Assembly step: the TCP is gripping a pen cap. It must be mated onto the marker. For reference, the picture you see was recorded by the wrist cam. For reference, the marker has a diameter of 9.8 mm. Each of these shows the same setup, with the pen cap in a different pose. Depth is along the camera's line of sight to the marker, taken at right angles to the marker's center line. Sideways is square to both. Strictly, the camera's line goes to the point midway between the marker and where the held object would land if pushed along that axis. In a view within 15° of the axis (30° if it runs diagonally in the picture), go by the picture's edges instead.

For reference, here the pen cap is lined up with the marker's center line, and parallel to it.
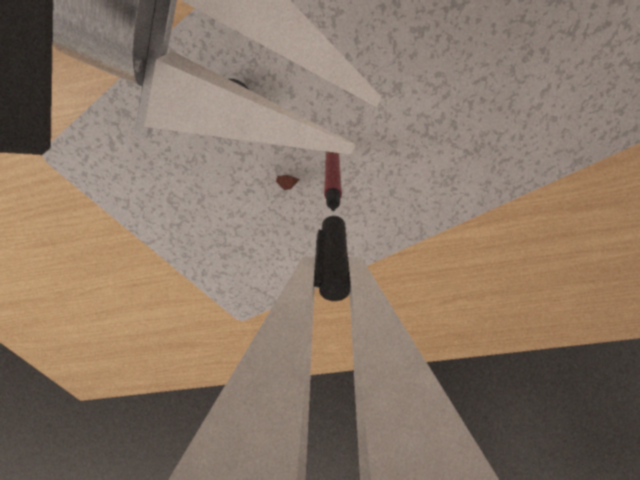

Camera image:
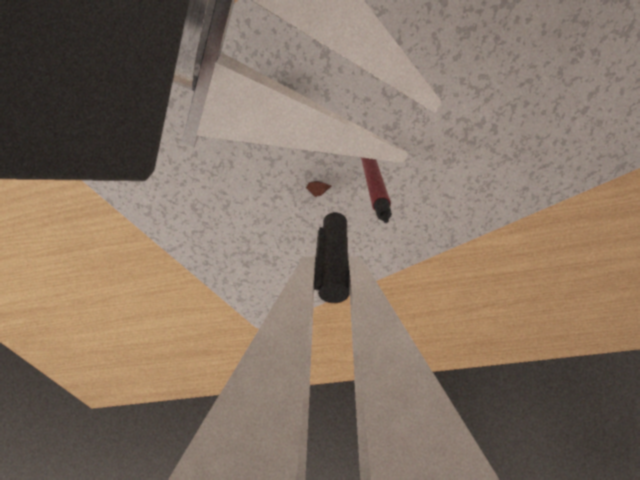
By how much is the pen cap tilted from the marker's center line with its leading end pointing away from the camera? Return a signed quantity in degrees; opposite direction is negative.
-5
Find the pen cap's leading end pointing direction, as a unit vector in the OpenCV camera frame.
[0.02, -0.66, 0.75]

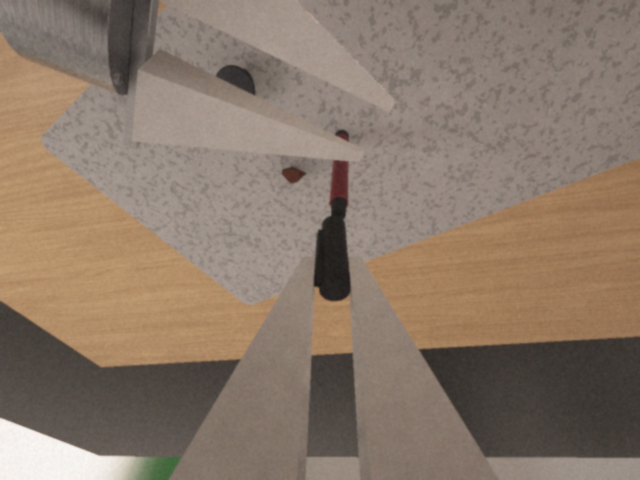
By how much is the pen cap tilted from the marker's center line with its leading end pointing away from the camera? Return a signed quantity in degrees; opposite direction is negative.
6
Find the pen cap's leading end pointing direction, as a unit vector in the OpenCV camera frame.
[0.00, -0.59, 0.81]

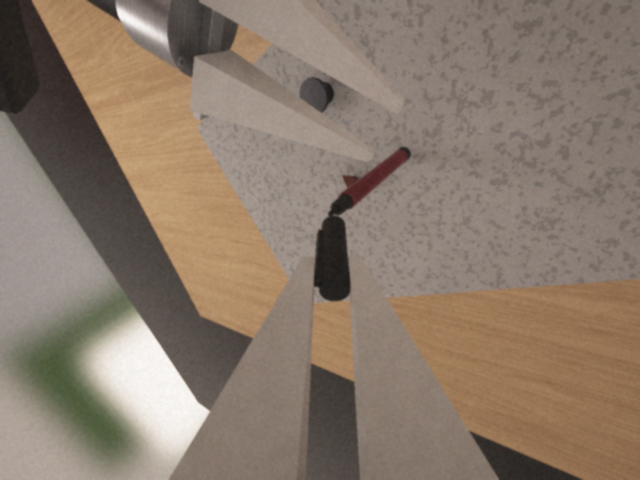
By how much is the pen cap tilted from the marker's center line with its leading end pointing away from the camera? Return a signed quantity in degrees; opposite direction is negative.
22
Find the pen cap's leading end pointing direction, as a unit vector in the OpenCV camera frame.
[0.00, -0.59, 0.81]

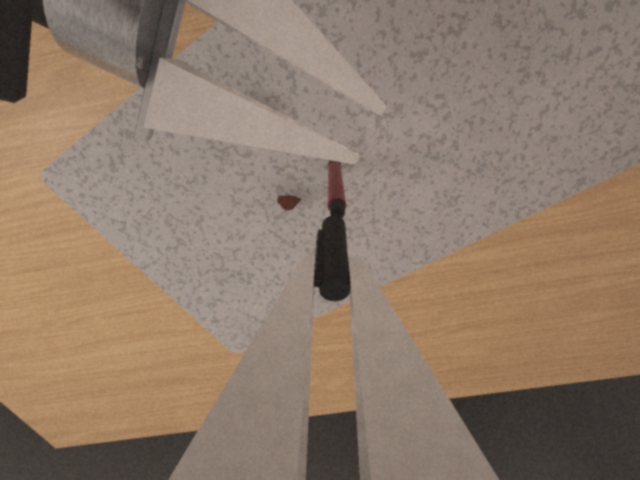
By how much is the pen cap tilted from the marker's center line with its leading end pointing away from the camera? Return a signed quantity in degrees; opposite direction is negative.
-7
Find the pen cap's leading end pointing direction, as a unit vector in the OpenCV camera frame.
[0.00, -0.59, 0.81]
